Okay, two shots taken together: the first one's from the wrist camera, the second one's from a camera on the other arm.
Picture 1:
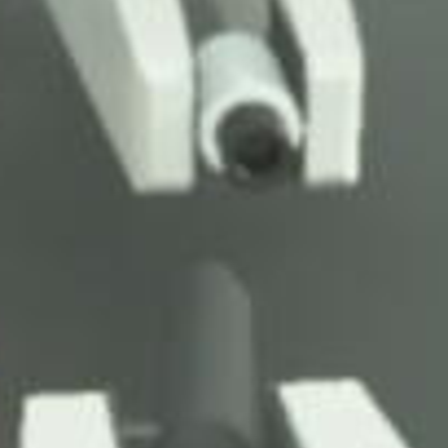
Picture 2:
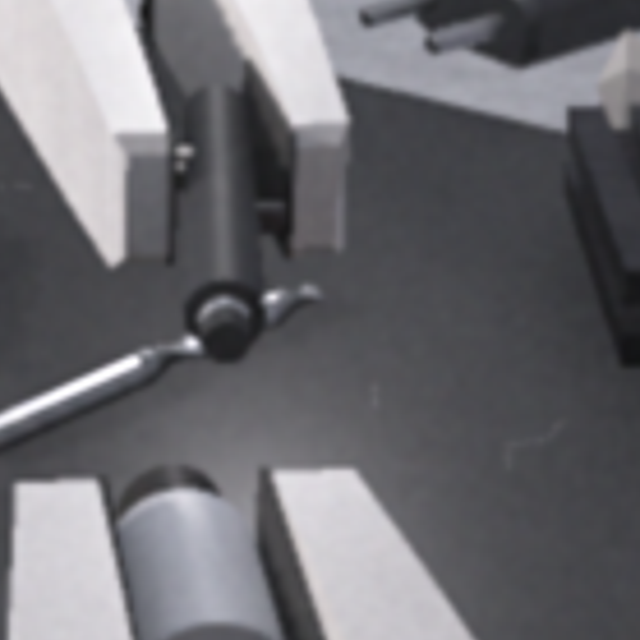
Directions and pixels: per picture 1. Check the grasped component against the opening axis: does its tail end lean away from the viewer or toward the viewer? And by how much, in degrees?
toward, 3°

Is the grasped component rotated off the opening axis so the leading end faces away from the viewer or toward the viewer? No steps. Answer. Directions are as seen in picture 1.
away
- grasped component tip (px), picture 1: (208, 282)
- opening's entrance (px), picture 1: (258, 156)
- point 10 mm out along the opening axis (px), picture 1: (272, 195)
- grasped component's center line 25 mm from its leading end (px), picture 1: (204, 416)
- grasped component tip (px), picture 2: (225, 343)
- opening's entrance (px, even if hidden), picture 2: (169, 507)
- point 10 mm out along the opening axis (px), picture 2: (154, 444)
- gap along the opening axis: 29 mm
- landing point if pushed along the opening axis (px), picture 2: (279, 504)
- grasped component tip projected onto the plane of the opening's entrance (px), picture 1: (178, 161)
